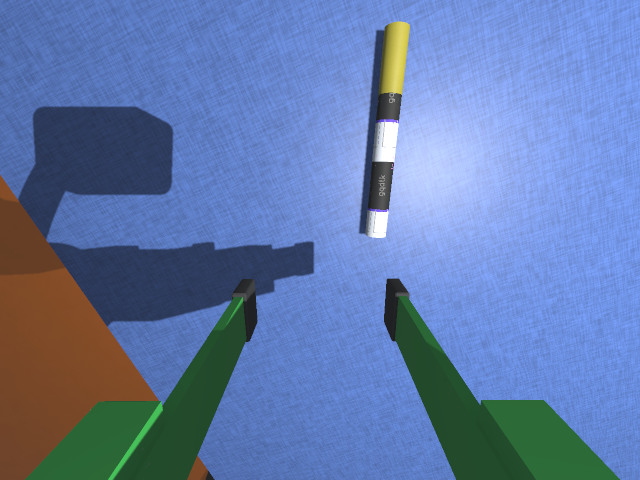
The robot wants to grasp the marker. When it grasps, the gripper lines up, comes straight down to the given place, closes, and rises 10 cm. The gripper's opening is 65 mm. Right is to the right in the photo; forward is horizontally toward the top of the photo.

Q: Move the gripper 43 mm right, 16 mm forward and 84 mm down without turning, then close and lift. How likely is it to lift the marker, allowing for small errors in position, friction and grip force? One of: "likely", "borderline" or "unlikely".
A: likely

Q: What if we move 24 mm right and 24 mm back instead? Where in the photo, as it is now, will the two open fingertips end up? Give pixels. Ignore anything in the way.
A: (304, 341) and (427, 341)

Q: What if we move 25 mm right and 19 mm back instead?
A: (306, 332) and (430, 332)

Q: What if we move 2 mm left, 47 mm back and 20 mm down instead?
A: (265, 353) and (369, 352)

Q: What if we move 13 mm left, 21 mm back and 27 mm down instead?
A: (248, 310) and (352, 309)
